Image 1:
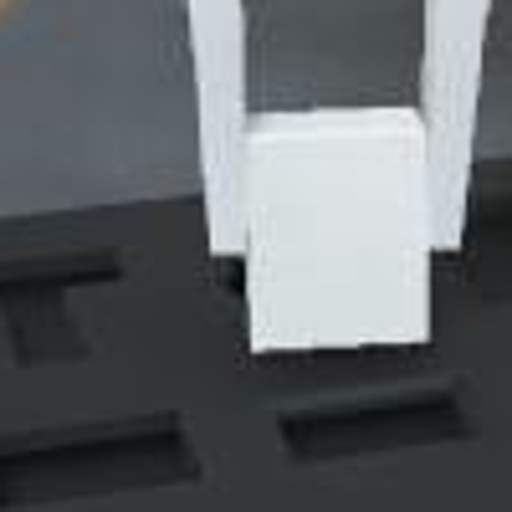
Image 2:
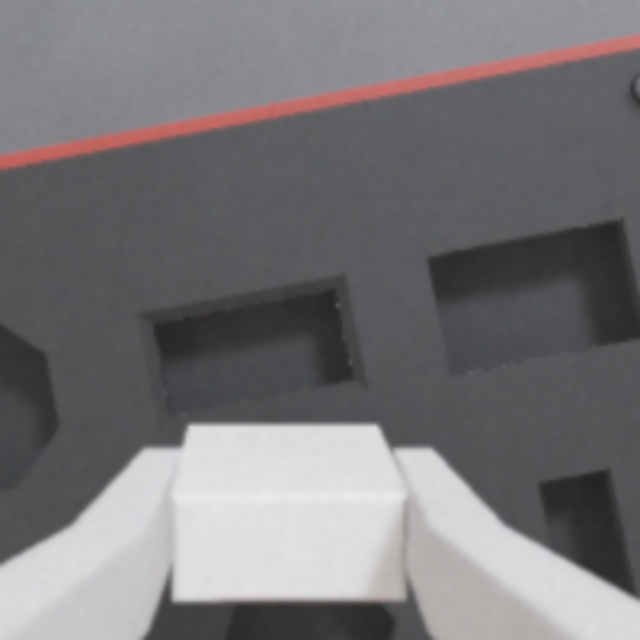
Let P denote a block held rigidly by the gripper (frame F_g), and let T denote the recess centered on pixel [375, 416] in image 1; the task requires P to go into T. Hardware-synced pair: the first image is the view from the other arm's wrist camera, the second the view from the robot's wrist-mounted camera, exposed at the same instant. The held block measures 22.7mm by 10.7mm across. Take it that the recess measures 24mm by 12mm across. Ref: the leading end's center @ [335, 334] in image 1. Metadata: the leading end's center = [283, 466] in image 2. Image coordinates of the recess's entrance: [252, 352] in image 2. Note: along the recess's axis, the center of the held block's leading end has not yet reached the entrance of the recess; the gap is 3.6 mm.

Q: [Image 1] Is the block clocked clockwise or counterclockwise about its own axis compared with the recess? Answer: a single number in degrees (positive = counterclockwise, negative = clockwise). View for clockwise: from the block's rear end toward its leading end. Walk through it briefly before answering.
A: Across its leading end, its midline runs from [253, 339] to [417, 330]
Matched to the recess, that would run from [256, 344] to [413, 325]
So it's rolled about 11° clockwise
Final answer: -11
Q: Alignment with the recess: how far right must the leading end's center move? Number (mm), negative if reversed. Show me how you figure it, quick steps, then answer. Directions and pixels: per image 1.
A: Leading end at [335, 334], recess at [375, 416]
Gap along the axis ≈ 3.6 mm
Pushed straight in, it lands at [335, 357]
Its miss has a component of 42.6 px left
Scale that way ≈ 7.72 px/mm
Offset = 42.6 / 7.72 = 5.5 mm
Final answer: 5.5
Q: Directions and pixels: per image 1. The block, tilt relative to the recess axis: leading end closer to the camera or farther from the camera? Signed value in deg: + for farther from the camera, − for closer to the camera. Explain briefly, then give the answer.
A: If it were straight, the block would be seen about 58° from end-on
It's seen about 69° from end-on
Its rear end leans 69 - 58 = 11° farther from the camera, so its leading end points closer to the camera
Final answer: -11
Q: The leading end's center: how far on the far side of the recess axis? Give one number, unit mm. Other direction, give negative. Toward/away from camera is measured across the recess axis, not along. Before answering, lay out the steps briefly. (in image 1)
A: Leading end at [335, 334], recess at [375, 416]
Gap along the axis ≈ 3.6 mm
Pushed straight in, it lands at [335, 357]
Its miss has a component of 57.2 px farther from the camera
Scale that way ≈ 4.2 px/mm
Offset = 57.2 / 4.2 = 13.6 mm
Final answer: 13.6
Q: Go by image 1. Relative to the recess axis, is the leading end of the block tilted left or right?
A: Right
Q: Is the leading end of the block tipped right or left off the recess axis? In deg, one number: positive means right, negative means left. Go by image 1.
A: 2
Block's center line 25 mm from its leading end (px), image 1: [331, 150]
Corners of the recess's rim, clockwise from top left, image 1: [272, 404], [450, 378], [481, 428], [297, 456]
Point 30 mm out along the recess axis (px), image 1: [383, 207]
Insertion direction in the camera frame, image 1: [-0.01, 0.83, 0.56]
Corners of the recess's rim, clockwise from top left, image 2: [150, 323], [336, 287], [354, 380], [168, 416]
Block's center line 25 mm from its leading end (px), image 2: [289, 535]
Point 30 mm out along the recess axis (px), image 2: [244, 345]
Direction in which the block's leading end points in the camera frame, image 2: [-0.03, -0.14, 0.99]
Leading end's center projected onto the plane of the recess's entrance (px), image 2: [282, 464]
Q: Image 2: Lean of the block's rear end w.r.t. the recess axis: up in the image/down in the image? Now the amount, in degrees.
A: Down, 11 deg
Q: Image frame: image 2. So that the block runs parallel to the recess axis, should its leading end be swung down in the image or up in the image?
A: Down
